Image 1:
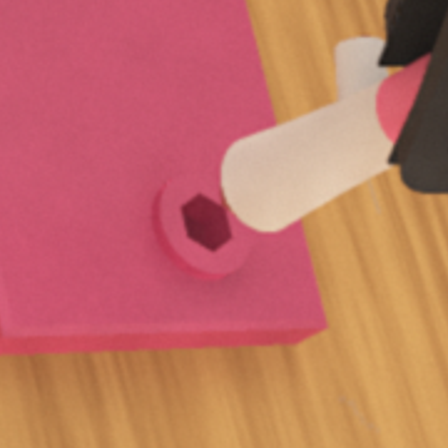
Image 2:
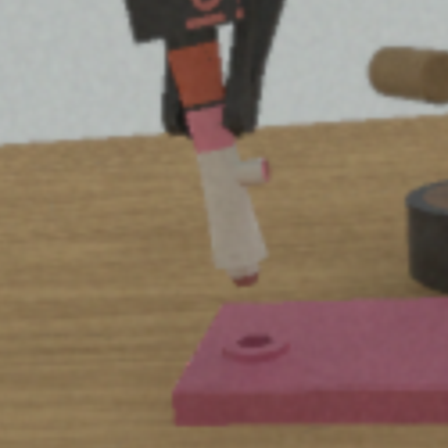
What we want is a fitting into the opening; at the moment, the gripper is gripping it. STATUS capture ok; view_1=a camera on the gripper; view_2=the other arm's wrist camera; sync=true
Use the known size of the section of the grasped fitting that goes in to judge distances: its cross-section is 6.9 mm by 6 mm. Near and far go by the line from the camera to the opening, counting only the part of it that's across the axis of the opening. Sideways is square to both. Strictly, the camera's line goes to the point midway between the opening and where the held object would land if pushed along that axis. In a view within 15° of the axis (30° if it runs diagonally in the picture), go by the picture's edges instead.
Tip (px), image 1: (234, 196)
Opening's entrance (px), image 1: (206, 222)
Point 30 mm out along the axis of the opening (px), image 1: (374, 106)
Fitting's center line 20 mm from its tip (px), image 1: (352, 140)
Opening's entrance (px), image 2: (255, 341)
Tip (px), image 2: (246, 284)
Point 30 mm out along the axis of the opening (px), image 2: (241, 193)
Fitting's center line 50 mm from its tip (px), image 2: (190, 34)
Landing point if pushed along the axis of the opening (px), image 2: (251, 334)
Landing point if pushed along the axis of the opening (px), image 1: (182, 233)
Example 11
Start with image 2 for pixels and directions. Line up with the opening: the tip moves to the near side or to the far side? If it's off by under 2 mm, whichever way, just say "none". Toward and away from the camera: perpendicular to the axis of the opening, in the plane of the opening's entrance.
Near side
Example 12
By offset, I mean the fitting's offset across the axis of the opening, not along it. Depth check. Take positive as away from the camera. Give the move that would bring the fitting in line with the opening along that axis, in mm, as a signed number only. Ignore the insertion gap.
-4
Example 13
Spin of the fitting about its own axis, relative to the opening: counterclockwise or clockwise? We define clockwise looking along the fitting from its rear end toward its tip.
Clockwise
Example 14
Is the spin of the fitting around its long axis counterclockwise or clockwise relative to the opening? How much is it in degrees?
Clockwise, 7°
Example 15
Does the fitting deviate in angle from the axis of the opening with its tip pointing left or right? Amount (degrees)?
Right, 7°
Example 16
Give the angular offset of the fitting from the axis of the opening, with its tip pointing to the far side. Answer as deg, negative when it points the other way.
-3
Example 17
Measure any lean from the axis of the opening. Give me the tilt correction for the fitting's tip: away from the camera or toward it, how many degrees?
Away from the camera, 3°
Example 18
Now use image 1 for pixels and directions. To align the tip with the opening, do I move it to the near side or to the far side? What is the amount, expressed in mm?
Far side, 4 mm
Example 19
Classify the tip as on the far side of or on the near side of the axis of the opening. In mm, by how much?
Near side, 4 mm
